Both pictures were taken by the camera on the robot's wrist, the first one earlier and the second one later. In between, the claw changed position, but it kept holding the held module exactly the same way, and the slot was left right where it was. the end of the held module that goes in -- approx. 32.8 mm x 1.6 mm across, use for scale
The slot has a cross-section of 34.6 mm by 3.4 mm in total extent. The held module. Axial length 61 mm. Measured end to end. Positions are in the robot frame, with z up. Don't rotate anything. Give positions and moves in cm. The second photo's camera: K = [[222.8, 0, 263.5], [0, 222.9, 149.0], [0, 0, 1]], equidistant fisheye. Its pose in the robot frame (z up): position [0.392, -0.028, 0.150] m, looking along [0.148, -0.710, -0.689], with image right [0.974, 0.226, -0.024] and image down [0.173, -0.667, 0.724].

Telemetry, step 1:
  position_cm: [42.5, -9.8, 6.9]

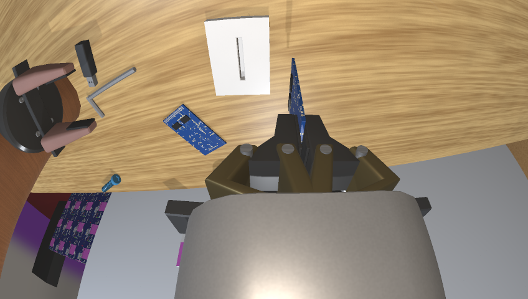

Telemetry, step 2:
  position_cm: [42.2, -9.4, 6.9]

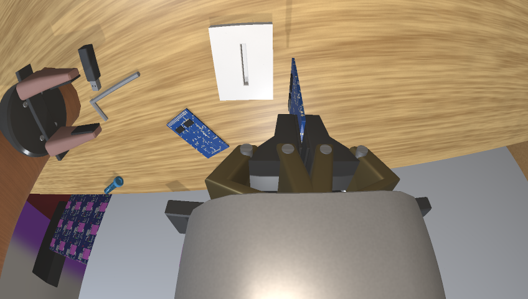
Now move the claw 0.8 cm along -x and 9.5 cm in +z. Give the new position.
[41.4, -9.4, 16.4]

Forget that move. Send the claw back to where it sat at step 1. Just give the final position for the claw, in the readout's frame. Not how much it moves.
[42.5, -9.8, 6.9]

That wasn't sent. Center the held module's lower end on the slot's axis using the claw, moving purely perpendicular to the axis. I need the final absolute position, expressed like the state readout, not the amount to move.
[39.0, -10.2, 6.9]
